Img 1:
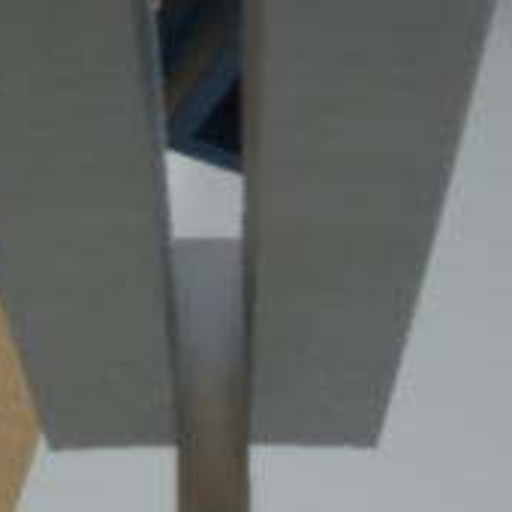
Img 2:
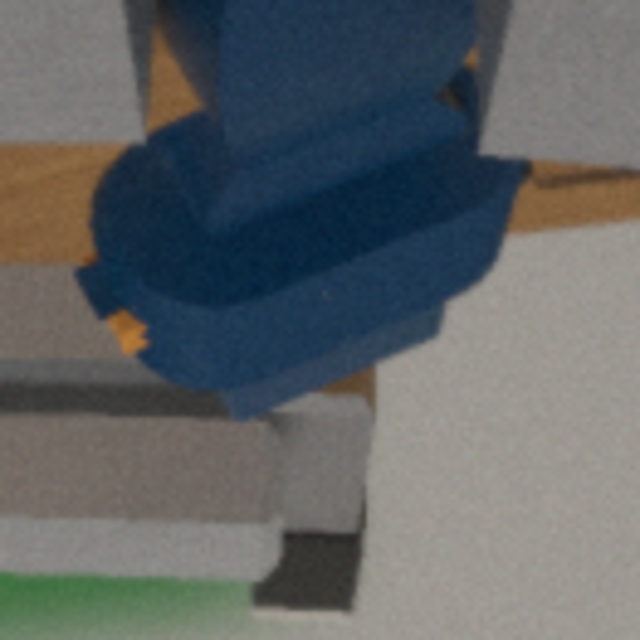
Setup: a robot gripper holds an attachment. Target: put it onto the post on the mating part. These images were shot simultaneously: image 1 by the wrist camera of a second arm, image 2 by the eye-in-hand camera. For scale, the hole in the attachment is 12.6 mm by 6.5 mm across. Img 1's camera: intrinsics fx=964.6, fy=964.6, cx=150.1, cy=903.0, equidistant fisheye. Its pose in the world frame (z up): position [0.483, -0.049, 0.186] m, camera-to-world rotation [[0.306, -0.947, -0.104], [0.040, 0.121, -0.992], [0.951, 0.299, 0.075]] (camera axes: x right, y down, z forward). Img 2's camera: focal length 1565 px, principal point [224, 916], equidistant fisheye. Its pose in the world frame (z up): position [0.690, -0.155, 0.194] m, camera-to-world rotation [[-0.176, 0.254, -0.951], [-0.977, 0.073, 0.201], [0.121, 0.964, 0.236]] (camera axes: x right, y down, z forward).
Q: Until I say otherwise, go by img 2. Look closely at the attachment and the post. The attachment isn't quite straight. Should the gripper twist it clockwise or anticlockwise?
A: clockwise
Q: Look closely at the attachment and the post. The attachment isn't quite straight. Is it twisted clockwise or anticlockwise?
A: anticlockwise
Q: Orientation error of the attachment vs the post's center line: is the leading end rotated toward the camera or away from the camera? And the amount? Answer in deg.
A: 0°
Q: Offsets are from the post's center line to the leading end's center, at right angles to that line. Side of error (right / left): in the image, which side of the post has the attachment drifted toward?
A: Left
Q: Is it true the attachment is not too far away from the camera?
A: Yes
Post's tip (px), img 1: [208, 265]
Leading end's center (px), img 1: [240, 114]
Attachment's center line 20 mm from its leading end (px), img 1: [233, 23]
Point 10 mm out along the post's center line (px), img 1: [206, 199]
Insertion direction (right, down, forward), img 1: [-0.01, 1.00, -0.05]
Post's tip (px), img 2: [315, 379]
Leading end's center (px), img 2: [305, 316]
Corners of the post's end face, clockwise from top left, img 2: [268, 363], [362, 367], [361, 395], [267, 391]
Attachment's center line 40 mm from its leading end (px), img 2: [313, 43]
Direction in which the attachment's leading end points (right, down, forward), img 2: [0.03, 0.05, 1.00]
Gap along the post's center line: 24 mm
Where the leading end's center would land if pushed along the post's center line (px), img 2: [301, 418]
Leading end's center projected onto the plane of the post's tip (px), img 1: [250, 258]
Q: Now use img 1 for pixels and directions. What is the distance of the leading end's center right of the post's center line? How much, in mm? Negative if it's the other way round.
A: 4
